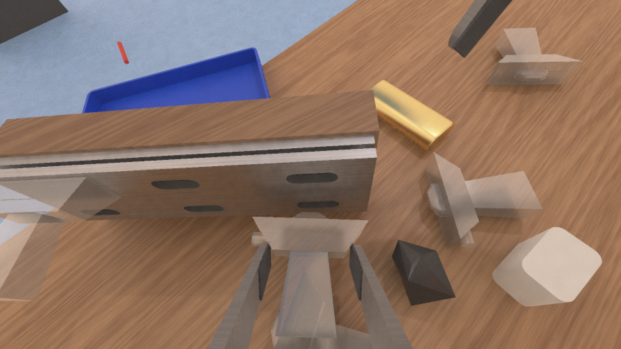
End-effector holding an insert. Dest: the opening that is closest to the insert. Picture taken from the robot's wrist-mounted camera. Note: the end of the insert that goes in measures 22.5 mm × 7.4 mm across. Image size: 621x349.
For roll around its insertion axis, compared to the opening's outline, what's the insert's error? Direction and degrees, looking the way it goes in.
Clockwise 7°
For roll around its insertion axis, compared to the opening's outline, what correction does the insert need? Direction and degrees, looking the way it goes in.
Counterclockwise 7°
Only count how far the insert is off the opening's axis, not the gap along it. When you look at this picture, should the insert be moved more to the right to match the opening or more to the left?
right
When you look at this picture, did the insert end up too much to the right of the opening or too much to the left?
left
